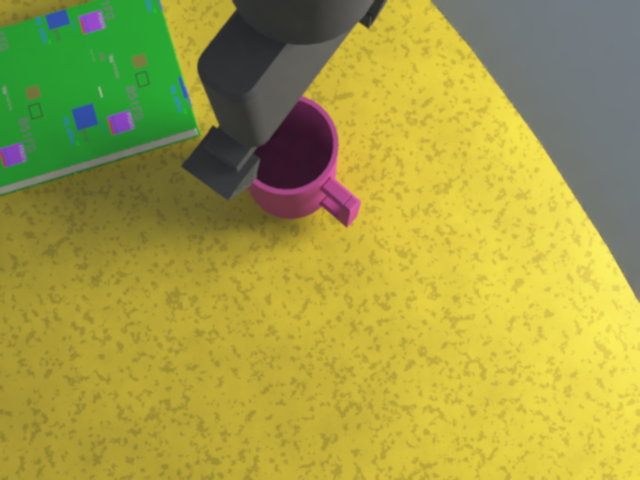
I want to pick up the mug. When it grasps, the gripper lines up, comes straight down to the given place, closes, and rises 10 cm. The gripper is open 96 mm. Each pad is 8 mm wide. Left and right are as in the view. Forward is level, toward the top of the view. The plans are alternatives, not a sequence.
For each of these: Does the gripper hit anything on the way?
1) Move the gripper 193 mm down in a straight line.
No.
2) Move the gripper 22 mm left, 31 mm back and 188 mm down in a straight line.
Yes.
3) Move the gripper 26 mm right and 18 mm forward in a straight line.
No.
